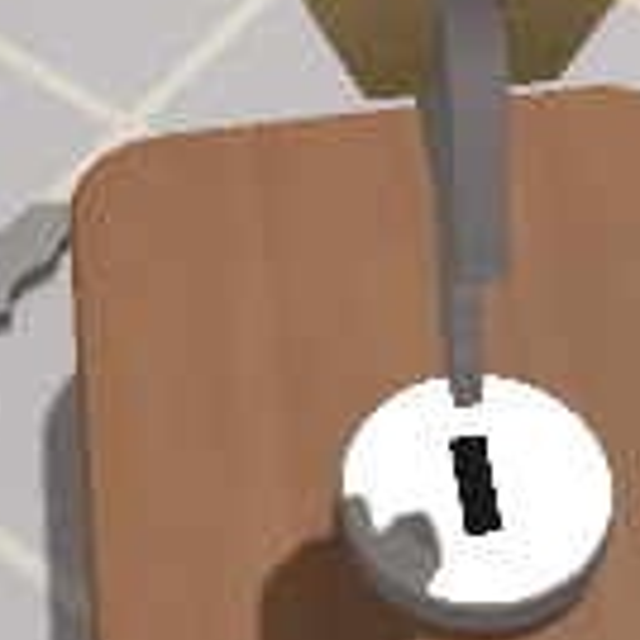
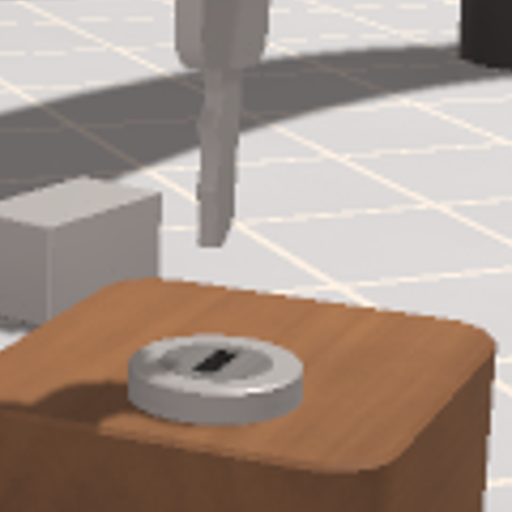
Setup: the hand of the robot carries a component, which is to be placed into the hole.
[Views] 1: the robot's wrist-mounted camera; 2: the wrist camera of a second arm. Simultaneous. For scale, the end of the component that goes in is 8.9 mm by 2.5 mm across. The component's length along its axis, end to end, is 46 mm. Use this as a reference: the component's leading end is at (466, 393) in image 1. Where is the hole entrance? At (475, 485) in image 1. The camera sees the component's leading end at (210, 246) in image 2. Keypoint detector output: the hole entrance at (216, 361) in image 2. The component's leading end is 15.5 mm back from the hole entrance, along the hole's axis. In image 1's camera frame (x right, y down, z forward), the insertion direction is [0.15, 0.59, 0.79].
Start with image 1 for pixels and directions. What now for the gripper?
Swing the component's top 3 degrees right and 8 degrees to the near side, pivoting on its leading end. Shift the component 1.1 mm right and 0.6 mm to the far side. Then push it straight in.

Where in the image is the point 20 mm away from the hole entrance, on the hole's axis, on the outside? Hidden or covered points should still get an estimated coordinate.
(482, 358)

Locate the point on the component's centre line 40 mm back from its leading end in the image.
(453, 7)

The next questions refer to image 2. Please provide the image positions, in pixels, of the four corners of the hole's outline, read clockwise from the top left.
(190, 370), (218, 349), (241, 353), (213, 374)

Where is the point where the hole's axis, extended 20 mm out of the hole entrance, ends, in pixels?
(220, 212)

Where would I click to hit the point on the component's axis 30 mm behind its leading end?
(224, 6)

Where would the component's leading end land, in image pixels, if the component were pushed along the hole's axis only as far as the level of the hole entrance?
(206, 361)

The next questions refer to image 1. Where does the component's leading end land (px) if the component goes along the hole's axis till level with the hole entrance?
(462, 489)

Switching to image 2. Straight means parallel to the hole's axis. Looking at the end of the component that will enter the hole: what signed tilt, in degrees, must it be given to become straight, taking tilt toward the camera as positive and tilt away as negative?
-8°

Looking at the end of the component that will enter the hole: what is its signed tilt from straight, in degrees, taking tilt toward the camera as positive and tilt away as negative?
8°
